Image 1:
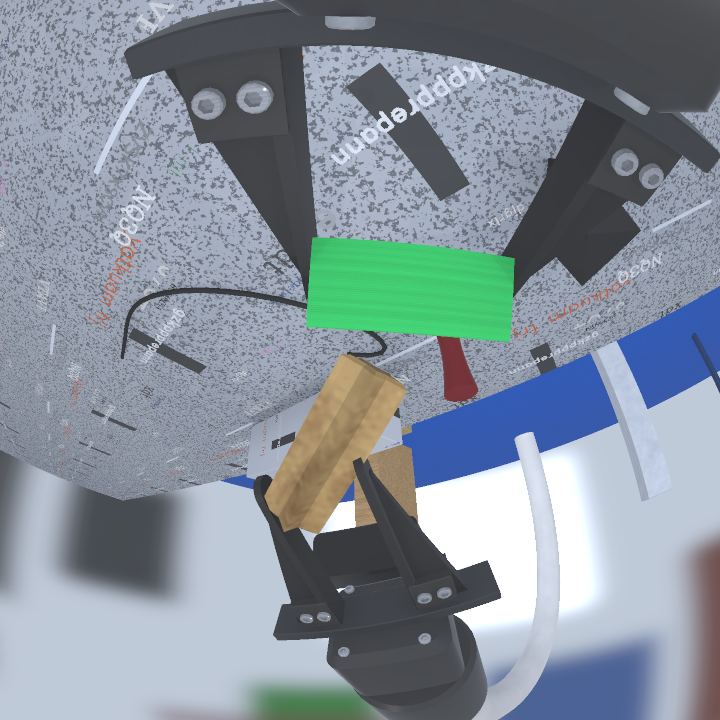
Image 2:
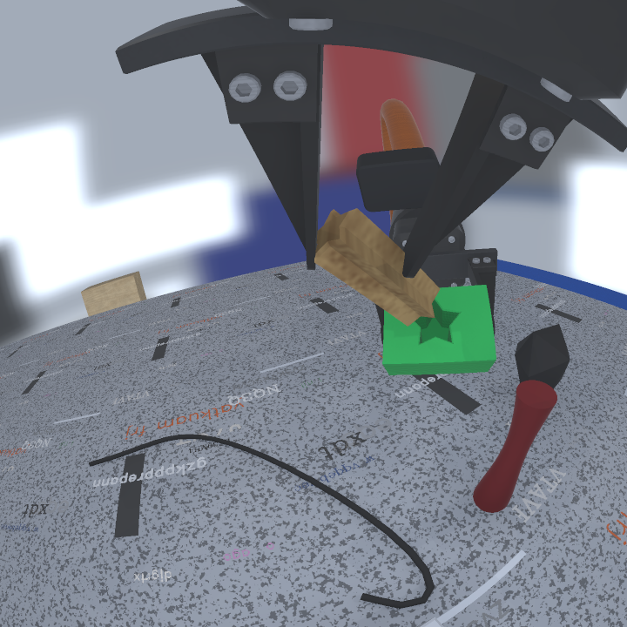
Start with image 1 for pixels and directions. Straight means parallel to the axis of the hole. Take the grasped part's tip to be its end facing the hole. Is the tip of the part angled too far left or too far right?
Too far right
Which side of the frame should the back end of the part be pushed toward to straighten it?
Right
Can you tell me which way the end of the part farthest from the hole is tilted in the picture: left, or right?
Left
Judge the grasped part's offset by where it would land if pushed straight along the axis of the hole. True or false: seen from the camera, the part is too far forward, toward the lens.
True
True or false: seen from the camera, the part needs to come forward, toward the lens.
False
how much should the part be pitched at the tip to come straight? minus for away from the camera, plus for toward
+5°
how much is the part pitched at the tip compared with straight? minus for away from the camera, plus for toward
-5°
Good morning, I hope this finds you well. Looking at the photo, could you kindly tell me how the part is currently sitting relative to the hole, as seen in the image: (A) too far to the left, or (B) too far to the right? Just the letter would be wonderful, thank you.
A
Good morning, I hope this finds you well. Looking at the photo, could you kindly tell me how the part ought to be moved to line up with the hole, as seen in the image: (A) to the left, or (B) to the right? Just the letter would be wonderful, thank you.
B
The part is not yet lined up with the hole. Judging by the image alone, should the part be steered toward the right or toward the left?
Toward the right
